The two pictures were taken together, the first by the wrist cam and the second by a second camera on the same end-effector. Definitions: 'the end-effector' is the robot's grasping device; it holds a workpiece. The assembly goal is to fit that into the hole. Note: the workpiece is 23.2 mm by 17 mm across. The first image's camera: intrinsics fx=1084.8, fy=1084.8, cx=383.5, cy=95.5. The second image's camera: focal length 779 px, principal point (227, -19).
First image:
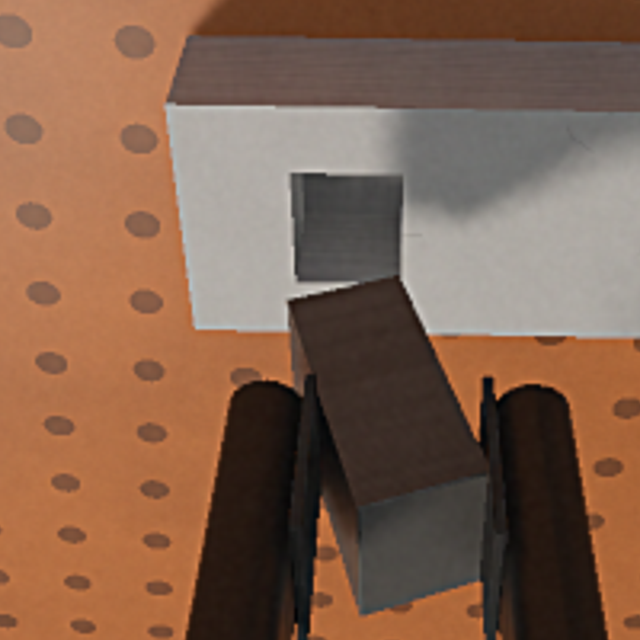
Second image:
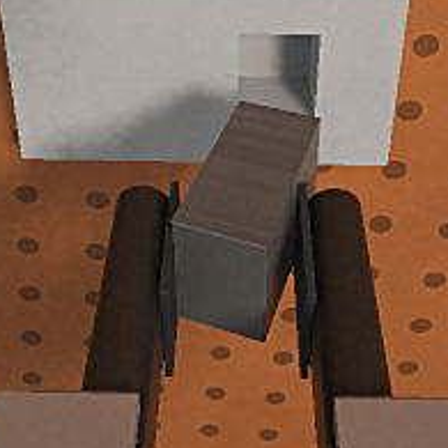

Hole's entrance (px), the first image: (347, 230)
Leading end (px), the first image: (344, 340)
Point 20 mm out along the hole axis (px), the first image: (341, 316)
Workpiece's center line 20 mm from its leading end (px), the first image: (384, 445)
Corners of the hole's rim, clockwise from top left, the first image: (289, 172), (403, 174), (401, 284), (295, 282)
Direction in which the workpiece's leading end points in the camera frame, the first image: [-0.30, -0.54, 0.79]
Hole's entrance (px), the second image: (277, 78)
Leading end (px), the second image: (278, 152)
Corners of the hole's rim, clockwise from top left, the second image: (239, 33), (320, 34), (314, 121), (237, 120)
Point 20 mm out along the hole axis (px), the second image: (281, 132)
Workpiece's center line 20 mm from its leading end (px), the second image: (248, 218)
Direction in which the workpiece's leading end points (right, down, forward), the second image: [0.34, -0.44, 0.83]
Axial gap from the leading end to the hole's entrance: 26 mm
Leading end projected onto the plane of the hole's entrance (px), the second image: (274, 81)
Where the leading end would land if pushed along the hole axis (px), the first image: (352, 227)
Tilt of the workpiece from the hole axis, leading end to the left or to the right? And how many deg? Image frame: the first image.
19° left
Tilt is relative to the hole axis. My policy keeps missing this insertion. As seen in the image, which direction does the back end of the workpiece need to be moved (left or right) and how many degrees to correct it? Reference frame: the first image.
Left, 19 degrees
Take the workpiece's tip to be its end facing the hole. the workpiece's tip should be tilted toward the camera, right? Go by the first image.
yes
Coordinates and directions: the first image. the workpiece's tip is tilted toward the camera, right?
no
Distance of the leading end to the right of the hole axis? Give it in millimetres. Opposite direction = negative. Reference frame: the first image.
1
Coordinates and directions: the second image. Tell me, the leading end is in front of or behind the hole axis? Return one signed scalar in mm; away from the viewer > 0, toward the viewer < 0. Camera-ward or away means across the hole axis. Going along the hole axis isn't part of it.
1
